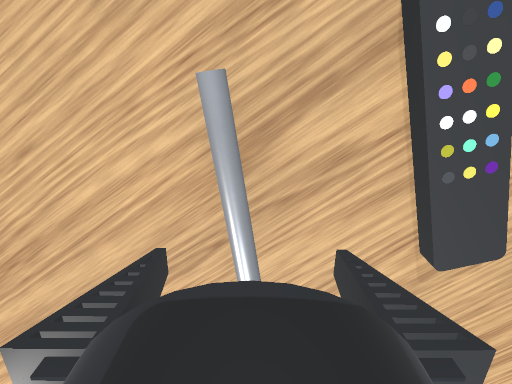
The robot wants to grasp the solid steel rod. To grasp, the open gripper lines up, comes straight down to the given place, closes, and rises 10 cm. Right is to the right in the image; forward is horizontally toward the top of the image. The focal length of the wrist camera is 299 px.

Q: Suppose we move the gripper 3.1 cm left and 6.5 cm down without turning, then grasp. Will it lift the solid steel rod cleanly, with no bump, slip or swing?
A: Yes

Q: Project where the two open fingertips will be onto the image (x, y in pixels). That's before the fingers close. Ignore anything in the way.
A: (146, 201) and (259, 202)
